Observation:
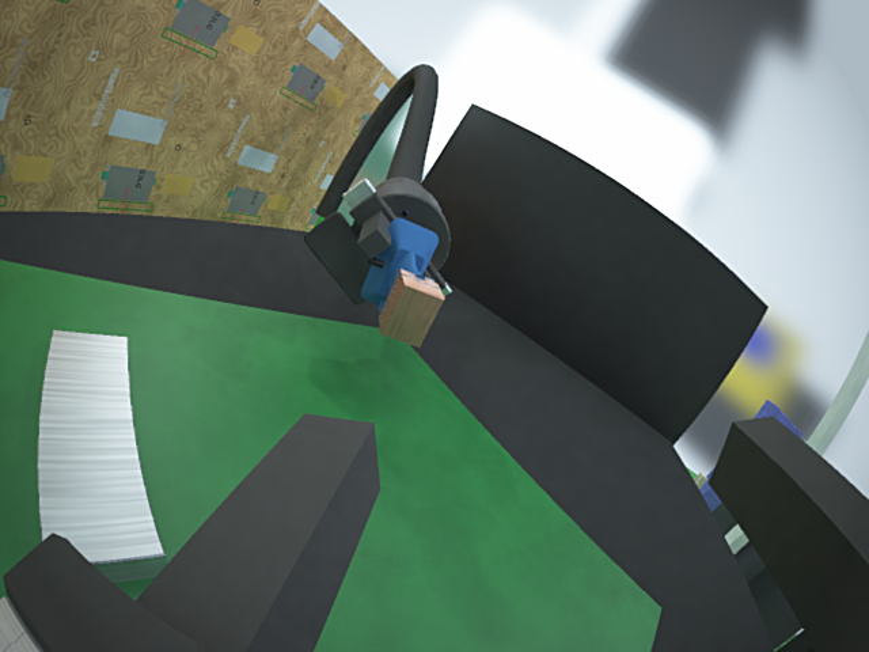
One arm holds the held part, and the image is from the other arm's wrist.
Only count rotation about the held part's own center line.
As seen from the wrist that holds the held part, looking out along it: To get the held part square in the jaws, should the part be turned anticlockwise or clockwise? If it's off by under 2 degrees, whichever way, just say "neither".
anticlockwise
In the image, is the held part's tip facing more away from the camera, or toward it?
toward
